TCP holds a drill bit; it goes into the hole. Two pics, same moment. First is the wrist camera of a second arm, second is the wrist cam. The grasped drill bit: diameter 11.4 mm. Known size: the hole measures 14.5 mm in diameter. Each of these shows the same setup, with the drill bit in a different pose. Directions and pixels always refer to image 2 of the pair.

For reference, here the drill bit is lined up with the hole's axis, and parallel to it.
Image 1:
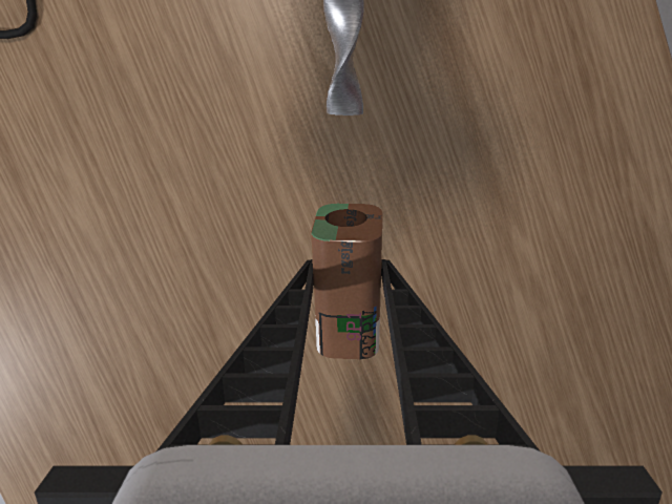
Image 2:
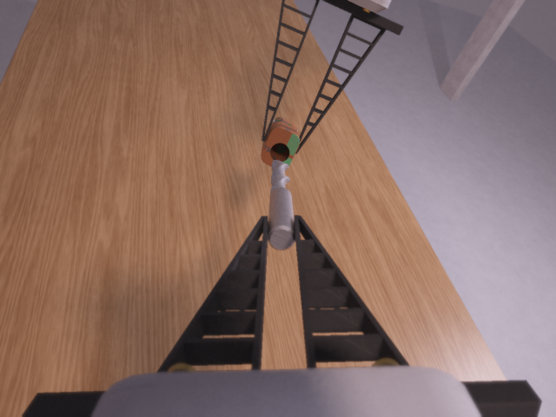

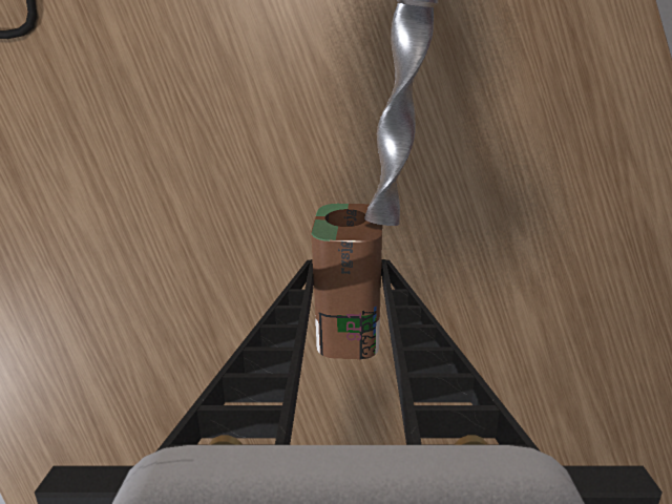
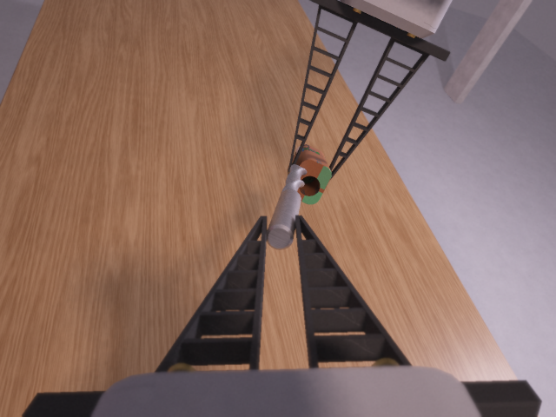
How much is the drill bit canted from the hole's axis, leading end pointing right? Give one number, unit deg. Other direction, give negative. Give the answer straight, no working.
6

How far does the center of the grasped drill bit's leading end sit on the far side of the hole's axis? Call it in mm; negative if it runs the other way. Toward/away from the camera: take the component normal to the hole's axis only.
-13.6
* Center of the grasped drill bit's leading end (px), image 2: (298, 169)
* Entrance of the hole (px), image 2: (309, 186)
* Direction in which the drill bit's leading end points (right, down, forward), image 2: [0.09, -0.34, 0.94]

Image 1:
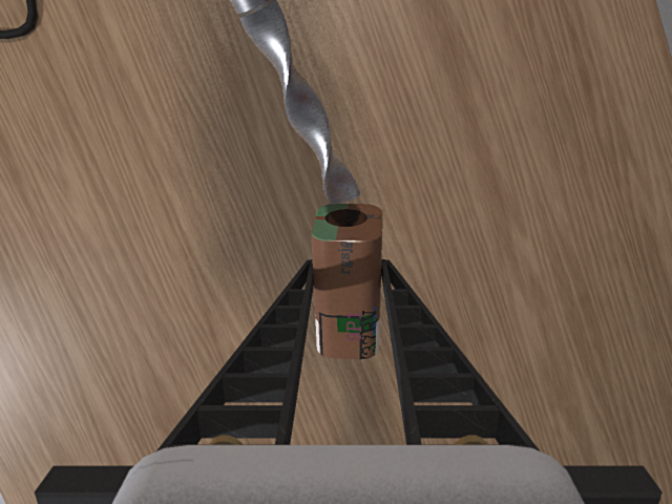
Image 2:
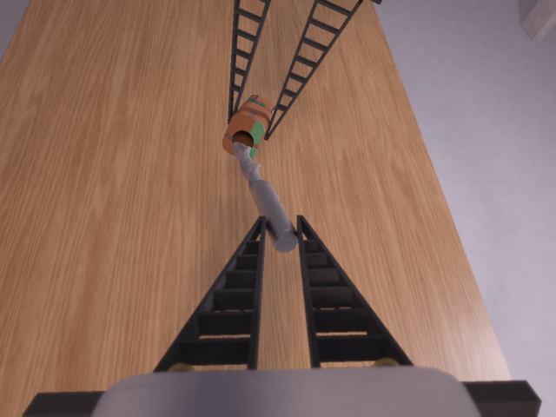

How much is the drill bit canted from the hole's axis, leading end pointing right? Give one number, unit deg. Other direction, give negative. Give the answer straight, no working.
-23

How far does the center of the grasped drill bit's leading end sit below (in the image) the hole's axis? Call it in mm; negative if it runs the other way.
1.6
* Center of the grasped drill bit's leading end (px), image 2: (240, 147)
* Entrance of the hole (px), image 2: (242, 141)
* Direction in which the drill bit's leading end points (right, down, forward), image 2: [-0.26, -0.47, 0.84]
